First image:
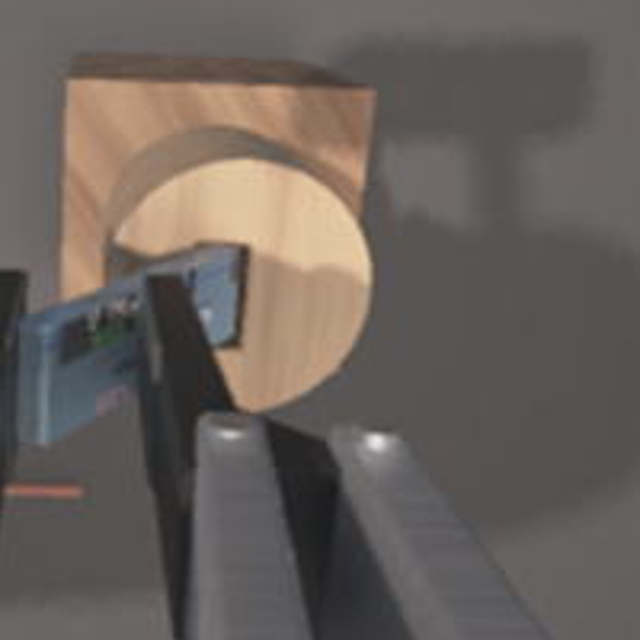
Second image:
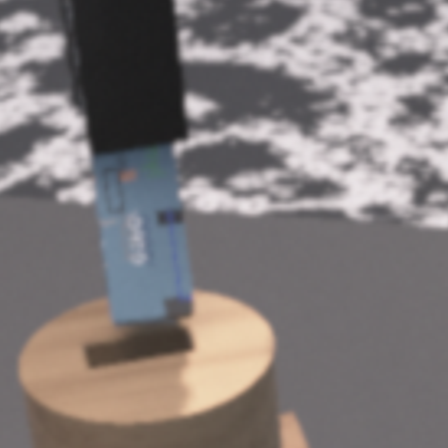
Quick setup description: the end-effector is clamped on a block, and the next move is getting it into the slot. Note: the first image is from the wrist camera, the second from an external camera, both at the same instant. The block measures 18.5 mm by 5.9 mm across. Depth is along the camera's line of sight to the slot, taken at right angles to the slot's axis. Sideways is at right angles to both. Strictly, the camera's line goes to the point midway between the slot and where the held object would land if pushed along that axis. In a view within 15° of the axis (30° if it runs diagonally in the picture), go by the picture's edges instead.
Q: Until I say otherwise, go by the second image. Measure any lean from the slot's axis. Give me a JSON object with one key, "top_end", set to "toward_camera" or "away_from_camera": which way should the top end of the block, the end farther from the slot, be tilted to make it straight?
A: {"top_end": "toward_camera"}
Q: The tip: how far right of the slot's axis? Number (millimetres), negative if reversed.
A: +4.1
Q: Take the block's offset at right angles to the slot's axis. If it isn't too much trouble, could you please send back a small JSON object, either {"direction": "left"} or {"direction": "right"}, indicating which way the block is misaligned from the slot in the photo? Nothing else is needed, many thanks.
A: {"direction": "right"}
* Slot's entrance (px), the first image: [219, 298]
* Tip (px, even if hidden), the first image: [225, 288]
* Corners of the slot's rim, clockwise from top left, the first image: [197, 243], [251, 245], [241, 350], [189, 348]
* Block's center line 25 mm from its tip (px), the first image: [167, 316]
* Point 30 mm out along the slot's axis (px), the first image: [241, 353]
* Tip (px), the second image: [153, 322]
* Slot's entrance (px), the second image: [138, 346]
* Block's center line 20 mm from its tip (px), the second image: [142, 231]
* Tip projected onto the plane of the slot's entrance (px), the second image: [156, 343]
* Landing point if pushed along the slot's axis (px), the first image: [221, 279]
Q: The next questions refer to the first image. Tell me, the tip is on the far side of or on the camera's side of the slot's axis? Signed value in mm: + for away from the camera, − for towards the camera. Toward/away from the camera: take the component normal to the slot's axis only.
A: -3.7
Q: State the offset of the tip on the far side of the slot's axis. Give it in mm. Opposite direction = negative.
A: -3.7
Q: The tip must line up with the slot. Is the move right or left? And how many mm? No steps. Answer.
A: 1.8 mm left
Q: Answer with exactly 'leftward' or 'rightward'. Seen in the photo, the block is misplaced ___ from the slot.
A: rightward
